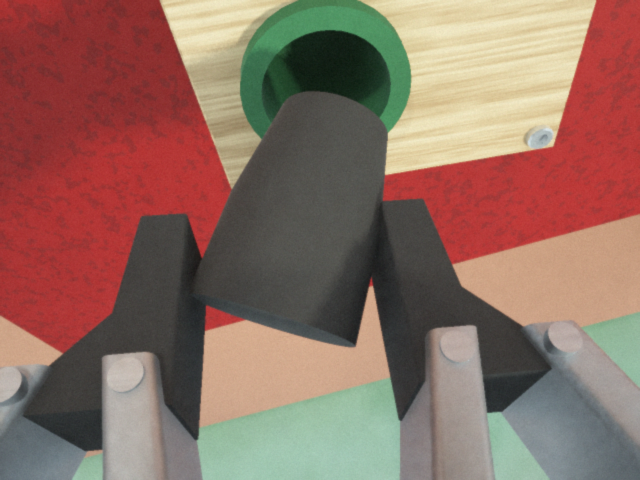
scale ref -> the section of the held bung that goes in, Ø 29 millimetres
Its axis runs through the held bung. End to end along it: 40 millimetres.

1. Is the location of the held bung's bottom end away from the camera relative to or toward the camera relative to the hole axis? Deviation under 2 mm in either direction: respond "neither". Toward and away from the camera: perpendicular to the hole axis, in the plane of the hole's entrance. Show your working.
Leading end at [334, 126], hole at [326, 94]
Gap along the axis ≈ 16.0 mm
Pushed straight in, it lands at [326, 83]
Its miss has a component of 10.5 px toward the camera
Scale that way ≈ 3.99 px/mm
Offset = 10.5 / 3.99 = 2.6 mm
Final answer: Toward

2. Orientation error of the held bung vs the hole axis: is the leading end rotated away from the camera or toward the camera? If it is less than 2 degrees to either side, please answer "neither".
Toward
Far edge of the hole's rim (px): [336, 145]
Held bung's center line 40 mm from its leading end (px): [272, 319]
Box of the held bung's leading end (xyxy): [282, 91, 387, 154]
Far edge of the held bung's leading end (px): [347, 154]
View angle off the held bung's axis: 61 degrees
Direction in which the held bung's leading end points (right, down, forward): [0.28, -0.92, 0.27]
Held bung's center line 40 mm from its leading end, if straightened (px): [366, 289]
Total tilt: 33 degrees
